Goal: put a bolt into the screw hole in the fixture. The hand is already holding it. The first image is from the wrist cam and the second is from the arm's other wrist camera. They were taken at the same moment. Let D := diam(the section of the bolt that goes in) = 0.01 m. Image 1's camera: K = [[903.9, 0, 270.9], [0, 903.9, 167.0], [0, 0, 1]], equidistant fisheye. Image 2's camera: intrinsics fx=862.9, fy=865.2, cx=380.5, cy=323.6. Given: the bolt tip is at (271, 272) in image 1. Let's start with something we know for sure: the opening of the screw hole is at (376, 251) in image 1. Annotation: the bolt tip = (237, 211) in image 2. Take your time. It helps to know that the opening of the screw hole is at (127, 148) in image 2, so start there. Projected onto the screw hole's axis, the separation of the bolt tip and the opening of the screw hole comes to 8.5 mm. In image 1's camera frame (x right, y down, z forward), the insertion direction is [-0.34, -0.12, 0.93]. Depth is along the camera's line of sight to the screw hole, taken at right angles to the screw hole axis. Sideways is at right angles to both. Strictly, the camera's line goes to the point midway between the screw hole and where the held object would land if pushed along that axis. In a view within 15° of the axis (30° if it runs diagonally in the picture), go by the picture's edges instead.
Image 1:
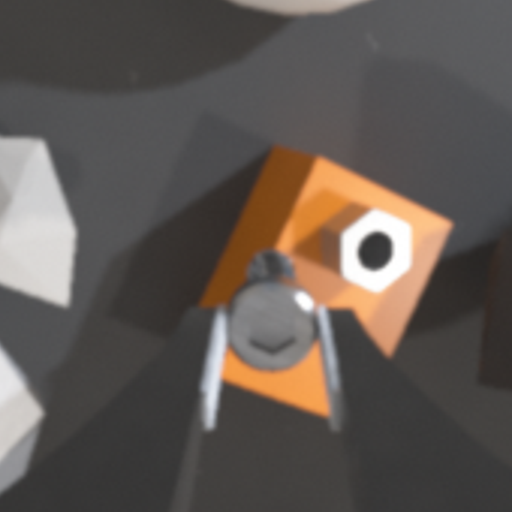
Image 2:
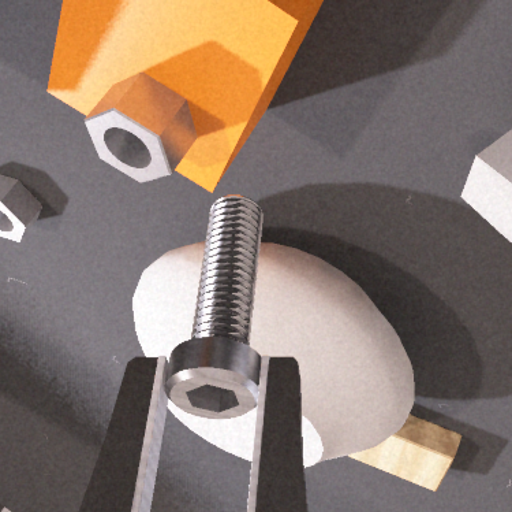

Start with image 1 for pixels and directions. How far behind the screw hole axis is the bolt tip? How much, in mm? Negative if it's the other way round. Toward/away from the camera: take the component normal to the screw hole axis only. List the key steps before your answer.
Image 1: tip at (271, 272), screw hole at (376, 251)
Image 2: tip at (237, 211), screw hole at (127, 148)
Let g be the gap along the axis, d the offset away from image 1's camera, and s the offset downward in image 1
s ≈ 14.8 mm
In image 1 it looks -17.8 mm out along the axis: 0.49 g + 0.87 d - 0.06 s = -17.8
In image 2 it looks -3.0 mm out along the axis: 0.82 g + 0.07 d - 0.57 s = -3.0
Solving: g = 8.7 mm, d = -24.3 mm
Answer: -24.3

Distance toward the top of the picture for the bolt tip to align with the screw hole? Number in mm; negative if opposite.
14.8

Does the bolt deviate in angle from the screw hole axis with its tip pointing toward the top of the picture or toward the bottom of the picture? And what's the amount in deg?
Up, 10 degrees

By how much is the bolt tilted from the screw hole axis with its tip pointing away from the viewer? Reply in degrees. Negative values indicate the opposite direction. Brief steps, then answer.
Tip at (271, 272)
30 mm back along its center line: (271, 312)
If it were straight, that would be at (329, 310)
The difference has a component of 45.1 px toward the viewer
At about 5.09 px/mm, that's 45.1 / 5.09 = 8.9 mm
Its rear end leans asin(8.9 / 30) = 17° that way, so its tip points away from the viewer
Answer: 17
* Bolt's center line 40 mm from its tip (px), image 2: (213, 396)
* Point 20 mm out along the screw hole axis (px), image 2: (73, 218)
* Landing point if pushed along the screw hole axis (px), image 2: (256, 181)
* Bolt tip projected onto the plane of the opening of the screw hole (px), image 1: (258, 263)

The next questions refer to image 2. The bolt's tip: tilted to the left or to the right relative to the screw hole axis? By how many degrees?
Left, 17 degrees

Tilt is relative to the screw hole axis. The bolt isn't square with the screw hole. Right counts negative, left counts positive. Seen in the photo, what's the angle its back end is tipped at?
-17°
